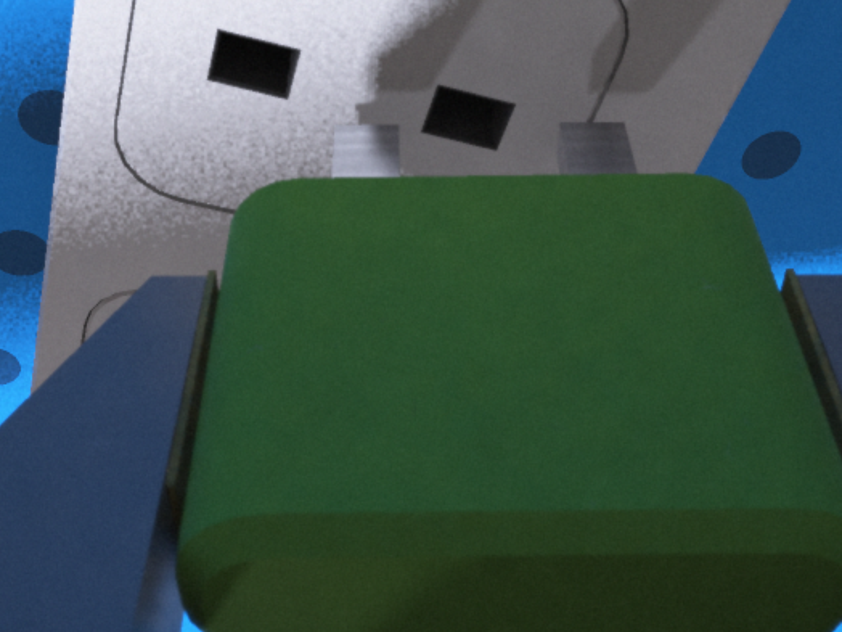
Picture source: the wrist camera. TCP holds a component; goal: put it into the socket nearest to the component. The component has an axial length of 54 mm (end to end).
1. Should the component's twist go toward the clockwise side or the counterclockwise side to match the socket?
clockwise

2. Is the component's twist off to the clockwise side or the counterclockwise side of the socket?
counterclockwise

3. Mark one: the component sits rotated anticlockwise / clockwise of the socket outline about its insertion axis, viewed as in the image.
anticlockwise

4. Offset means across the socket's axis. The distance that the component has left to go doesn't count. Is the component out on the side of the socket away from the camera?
Yes

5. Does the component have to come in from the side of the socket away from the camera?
Yes

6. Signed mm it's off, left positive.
-11 mm

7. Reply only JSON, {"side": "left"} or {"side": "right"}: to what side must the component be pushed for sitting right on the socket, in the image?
{"side": "left"}
